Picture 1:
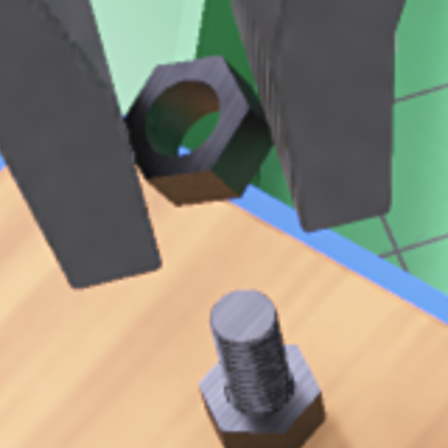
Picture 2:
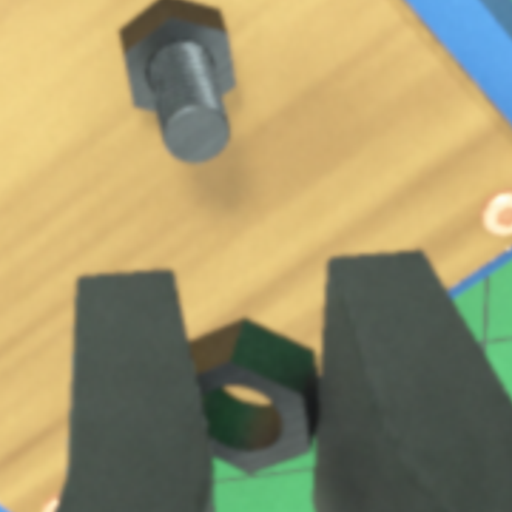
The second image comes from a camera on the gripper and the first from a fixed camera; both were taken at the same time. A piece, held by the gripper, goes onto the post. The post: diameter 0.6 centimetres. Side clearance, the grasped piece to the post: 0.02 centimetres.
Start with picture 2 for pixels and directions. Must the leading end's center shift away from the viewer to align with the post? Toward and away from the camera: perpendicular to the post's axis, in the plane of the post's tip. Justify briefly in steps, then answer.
Picture 2: leading end at (255, 371), post at (196, 136)
Picture 1: leading end at (215, 147), post at (243, 315)
Let g be the gap along the axis, d the offset away from picture 2's camera, and s the offset to the right in picture 2
s ≈ -0.1 mm
In picture 2 it looks 17.8 mm out along the axis: 0.54 g + 0.84 d = 17.8
In picture 1 it looks 12.9 mm out along the axis: 0.58 g - 0.78 d + 0.21 s = 12.9
Solving: g = 27.2 mm, d = 3.7 mm
Answer: no
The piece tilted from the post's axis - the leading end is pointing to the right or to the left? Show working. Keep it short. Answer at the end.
Leading end at (255, 371)
10 mm back along its center line: (223, 468)
If it were straight, that would be at (279, 465)
The difference has a component of 55.3 px to the left
At about 14.62 px/mm, that's 55.3 / 14.62 = 3.8 mm
Its back end leans asin(3.8 / 10) = 22° that way, so its leading end points to the right
Answer: right
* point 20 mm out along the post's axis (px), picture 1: (209, 171)
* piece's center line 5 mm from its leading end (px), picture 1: (183, 117)
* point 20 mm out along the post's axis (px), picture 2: (232, 275)
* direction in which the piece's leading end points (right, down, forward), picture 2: [0.32, -0.62, 0.72]
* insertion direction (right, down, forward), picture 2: [-0.06, -0.59, 0.81]
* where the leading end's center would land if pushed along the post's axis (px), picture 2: (204, 171)
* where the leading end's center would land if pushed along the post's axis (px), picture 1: (260, 346)
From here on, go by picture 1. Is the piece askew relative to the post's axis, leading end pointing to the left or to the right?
right
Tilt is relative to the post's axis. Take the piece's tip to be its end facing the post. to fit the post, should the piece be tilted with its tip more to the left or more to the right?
left
